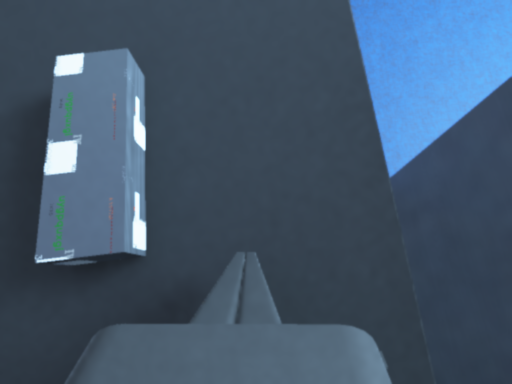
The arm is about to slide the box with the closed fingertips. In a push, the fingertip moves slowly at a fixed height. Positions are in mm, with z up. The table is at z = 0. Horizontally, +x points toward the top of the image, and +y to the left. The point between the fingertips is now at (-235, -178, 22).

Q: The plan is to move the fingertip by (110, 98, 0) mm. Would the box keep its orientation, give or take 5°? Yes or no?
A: No

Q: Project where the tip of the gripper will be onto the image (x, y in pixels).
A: (90, 79)

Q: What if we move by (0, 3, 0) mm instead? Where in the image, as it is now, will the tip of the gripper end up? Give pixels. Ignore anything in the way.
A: (240, 261)

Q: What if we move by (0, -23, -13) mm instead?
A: (290, 262)
